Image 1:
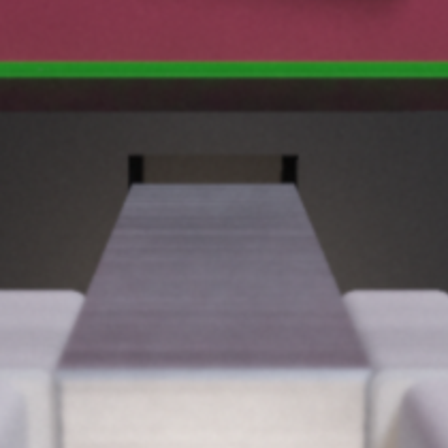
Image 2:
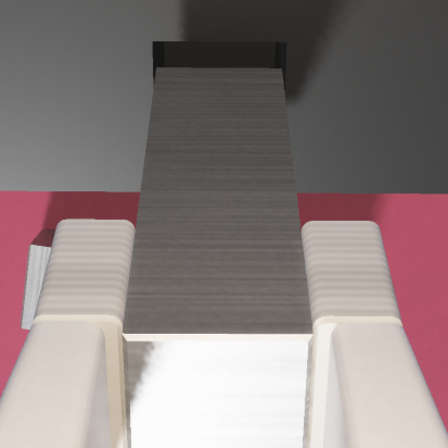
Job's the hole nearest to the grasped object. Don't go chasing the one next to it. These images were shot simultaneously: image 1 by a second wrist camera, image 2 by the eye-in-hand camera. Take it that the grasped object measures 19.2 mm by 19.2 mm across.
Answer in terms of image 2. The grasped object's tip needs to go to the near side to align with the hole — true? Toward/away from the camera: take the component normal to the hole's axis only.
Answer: No
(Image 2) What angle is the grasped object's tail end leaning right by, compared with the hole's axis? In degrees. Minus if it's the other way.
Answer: 0
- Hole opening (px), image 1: (213,238)
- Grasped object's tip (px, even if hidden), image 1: (213,262)
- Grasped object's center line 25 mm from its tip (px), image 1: (213,317)
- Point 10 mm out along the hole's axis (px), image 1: (213,255)
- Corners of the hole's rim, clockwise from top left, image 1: (127,155), (298,155), (295,319), (130,319)
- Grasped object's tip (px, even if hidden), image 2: (218,124)
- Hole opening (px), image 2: (219,104)
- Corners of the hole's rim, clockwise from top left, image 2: (152,41), (286,42), (282,164), (155,163)
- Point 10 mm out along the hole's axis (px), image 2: (218,129)
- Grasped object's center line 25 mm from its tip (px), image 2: (218,198)
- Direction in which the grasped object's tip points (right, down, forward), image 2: [0.00, -0.54, 0.84]
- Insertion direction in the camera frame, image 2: [0.00, -0.54, 0.84]
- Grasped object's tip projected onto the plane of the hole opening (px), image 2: (219,99)
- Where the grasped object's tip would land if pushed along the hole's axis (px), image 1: (213,245)
